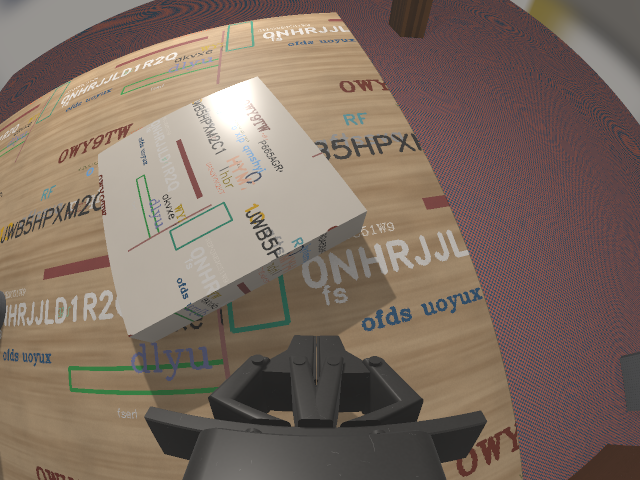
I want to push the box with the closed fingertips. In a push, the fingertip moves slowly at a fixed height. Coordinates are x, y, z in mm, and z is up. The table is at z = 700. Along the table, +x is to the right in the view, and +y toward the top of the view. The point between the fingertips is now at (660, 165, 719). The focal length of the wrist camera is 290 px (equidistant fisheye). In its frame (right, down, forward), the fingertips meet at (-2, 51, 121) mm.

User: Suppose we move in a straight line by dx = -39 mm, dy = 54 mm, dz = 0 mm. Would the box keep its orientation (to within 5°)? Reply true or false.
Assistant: true
